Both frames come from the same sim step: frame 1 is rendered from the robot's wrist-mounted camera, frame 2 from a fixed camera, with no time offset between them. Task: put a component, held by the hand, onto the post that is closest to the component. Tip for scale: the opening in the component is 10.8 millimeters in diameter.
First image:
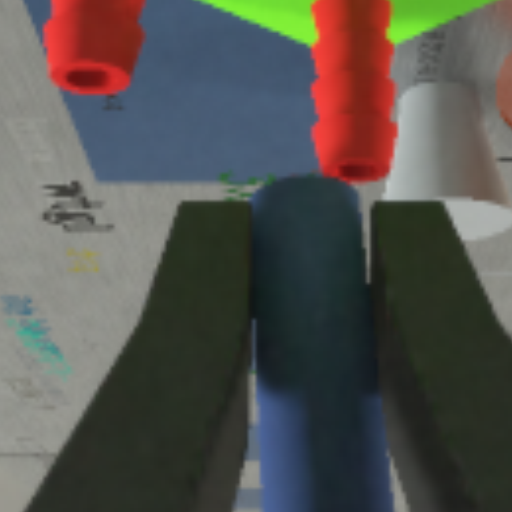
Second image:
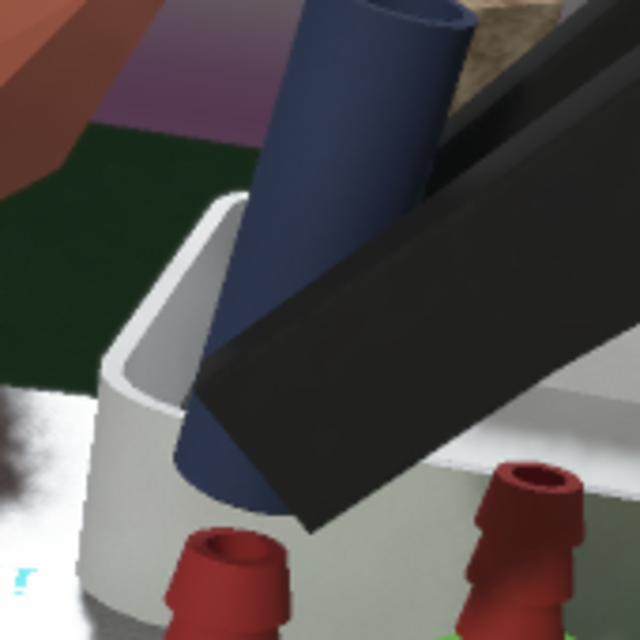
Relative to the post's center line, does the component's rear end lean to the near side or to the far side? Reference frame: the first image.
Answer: near side

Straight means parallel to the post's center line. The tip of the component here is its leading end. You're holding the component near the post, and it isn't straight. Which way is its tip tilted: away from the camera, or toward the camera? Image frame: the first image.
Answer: away

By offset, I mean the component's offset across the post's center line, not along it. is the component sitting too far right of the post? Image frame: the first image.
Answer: no

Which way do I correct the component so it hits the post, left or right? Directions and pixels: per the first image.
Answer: right

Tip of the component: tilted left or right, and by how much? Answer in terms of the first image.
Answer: Left by 4°

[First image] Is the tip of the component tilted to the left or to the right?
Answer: The tip is tilted to the left.

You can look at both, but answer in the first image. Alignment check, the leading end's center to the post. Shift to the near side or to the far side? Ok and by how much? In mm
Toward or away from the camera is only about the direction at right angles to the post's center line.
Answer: far side, 0.4 mm
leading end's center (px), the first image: [303, 199]
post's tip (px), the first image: [356, 171]
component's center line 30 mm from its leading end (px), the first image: [325, 473]
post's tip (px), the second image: [237, 546]
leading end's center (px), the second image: [250, 479]
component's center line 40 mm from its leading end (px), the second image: [387, 22]
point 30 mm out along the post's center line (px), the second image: [291, 186]
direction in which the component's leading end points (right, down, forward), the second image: [-0.31, 0.89, 0.34]
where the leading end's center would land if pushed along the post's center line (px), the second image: [244, 519]
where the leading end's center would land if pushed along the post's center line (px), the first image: [303, 170]
